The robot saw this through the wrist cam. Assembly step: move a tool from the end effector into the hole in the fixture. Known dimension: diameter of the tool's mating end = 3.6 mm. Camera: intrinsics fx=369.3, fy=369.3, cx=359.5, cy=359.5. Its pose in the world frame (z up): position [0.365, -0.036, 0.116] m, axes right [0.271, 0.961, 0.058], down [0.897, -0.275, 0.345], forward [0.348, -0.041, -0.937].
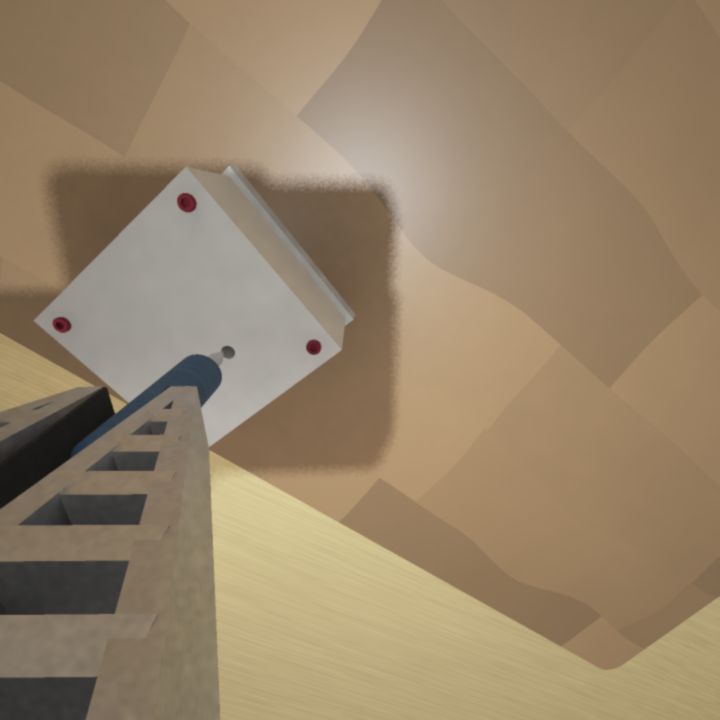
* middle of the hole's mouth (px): [227, 352]
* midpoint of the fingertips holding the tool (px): [146, 419]
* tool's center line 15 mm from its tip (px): [200, 374]
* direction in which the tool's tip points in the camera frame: [0.01, -0.37, 0.93]
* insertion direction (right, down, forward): [0.00, -0.39, 0.92]
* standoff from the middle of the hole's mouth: 3 mm
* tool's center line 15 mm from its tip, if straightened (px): [201, 375]
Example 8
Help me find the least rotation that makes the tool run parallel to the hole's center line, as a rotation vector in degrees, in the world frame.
[0, 1, 0]
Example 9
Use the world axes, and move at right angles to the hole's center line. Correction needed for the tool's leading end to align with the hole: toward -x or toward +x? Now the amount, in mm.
+x, 1 mm
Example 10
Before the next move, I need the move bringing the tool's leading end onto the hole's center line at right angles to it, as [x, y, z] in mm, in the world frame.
[1.2, -0.2, 0.0]
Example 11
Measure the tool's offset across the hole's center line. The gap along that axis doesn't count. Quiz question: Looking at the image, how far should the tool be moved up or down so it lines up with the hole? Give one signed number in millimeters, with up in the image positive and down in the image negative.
-1 mm
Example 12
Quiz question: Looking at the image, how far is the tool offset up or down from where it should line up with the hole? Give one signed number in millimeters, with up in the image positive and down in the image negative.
+1 mm
